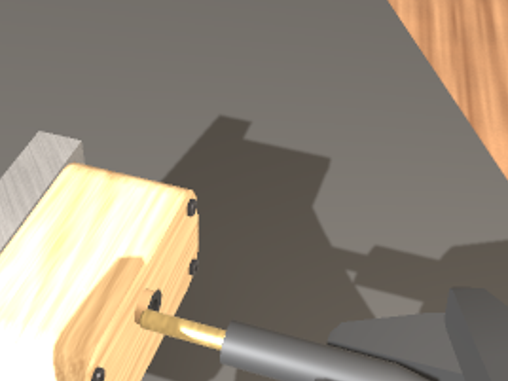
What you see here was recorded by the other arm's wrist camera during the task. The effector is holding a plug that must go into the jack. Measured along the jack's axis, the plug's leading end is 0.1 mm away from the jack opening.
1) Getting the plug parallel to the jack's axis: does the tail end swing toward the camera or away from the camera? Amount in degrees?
0 deg
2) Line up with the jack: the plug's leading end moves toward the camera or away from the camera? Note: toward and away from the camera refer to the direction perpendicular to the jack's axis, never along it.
away
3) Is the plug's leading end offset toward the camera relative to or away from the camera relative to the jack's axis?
toward
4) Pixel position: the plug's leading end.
(141, 317)
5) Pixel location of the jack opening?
(153, 309)
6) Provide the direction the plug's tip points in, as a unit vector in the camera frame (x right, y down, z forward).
[-0.94, -0.24, 0.23]
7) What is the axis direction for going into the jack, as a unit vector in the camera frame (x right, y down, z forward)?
[-0.94, -0.24, 0.23]
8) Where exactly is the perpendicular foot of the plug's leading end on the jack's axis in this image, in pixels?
(154, 309)
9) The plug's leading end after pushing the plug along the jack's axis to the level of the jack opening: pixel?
(141, 317)
